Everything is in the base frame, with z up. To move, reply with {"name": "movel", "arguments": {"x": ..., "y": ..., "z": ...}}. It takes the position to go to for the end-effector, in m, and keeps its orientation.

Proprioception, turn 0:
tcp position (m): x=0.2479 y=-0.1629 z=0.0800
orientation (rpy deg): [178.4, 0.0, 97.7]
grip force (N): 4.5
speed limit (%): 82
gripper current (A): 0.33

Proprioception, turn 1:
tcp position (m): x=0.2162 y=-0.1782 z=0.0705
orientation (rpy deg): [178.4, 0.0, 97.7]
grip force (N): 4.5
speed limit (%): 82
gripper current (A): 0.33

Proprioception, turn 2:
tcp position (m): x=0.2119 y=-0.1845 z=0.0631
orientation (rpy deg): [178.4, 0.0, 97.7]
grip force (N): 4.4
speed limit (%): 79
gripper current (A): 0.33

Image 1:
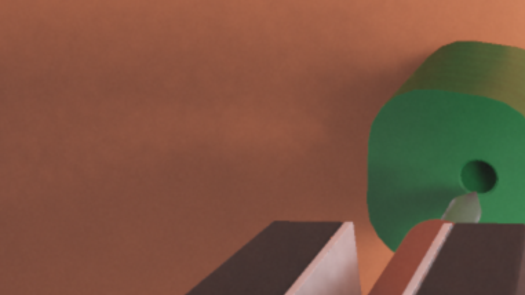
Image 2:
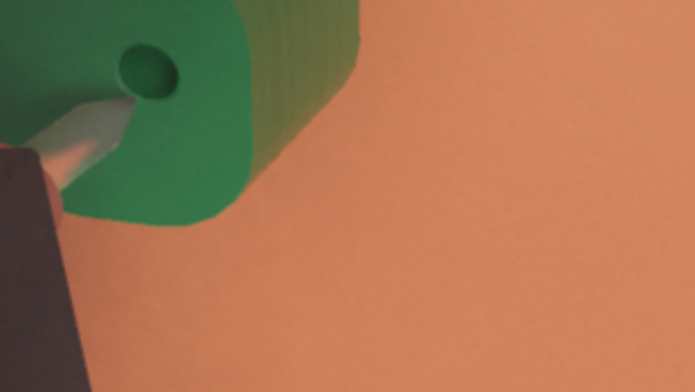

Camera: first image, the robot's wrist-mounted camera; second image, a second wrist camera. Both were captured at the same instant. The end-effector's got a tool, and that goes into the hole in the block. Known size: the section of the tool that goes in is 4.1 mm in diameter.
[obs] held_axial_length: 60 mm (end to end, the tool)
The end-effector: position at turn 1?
x=0.2162 y=-0.1782 z=0.0705
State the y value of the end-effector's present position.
-0.1845
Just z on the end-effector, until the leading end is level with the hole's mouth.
{"name": "movel", "arguments": {"x": 0.2119, "y": -0.1845, "z": 0.0604}}
